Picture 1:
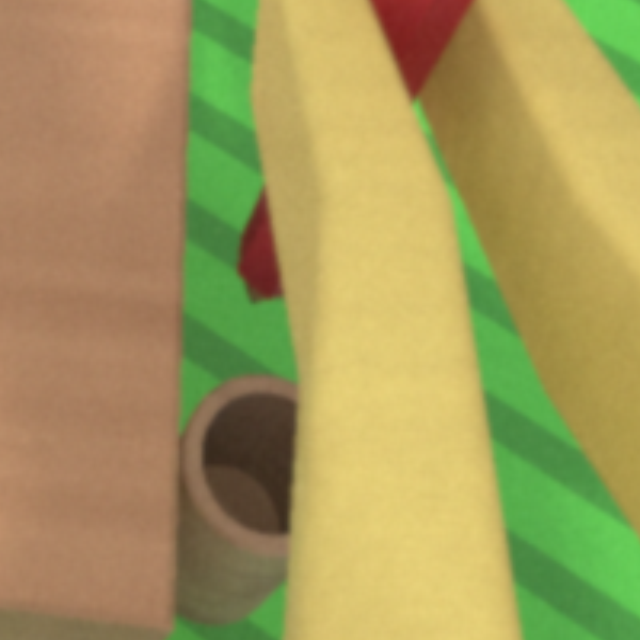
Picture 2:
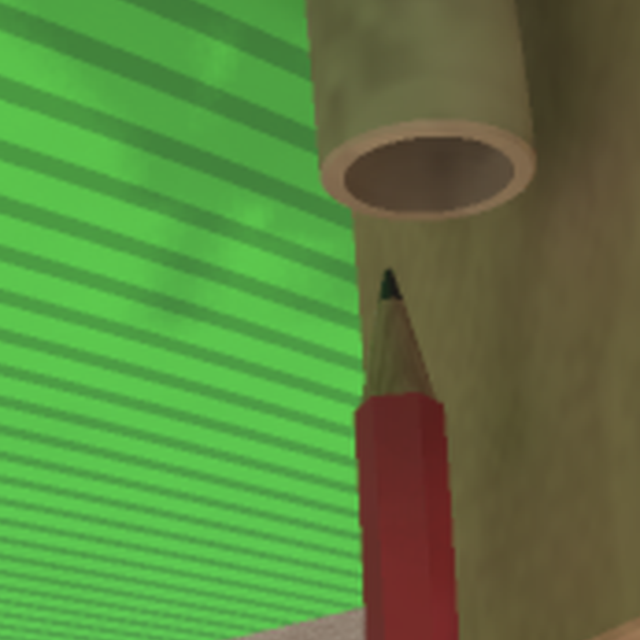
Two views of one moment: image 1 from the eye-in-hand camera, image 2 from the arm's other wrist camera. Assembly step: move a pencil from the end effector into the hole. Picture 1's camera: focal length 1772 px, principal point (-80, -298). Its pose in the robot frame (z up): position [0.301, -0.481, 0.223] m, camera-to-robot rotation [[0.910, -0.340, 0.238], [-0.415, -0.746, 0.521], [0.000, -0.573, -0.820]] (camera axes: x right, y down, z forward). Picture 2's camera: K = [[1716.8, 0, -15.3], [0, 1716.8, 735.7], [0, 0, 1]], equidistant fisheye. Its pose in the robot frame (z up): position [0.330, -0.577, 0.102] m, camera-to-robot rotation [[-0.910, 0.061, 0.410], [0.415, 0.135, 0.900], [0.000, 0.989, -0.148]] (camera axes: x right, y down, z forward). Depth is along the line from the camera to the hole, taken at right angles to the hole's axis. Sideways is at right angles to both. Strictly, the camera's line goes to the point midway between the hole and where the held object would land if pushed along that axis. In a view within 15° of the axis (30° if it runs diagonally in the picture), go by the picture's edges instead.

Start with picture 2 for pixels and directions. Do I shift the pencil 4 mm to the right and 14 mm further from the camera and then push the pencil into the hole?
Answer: No. That move goes the wrong way. Shift the pencil 4 mm to the right and 14 mm nearer to the camera. Then push it straight in.
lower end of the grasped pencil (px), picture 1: (252, 299)
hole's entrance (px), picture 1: (268, 462)
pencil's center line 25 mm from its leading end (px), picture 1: (296, 215)
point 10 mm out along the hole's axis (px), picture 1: (286, 437)
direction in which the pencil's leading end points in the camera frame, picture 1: [0.00, 0.57, 0.82]
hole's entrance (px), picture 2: (429, 176)
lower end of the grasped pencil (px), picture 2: (388, 270)
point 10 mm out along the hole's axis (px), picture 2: (440, 298)
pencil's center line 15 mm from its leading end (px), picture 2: (401, 443)
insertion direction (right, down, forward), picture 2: [0.00, -0.99, 0.15]
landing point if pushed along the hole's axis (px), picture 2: (387, 257)
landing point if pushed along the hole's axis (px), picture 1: (250, 303)
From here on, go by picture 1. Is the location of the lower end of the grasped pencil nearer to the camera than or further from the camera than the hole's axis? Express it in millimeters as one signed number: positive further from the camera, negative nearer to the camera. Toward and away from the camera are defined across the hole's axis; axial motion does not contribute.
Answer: 12
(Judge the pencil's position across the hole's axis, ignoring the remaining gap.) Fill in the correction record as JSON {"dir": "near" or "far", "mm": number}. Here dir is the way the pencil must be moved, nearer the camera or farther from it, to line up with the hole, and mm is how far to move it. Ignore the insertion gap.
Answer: {"dir": "near", "mm": 12}
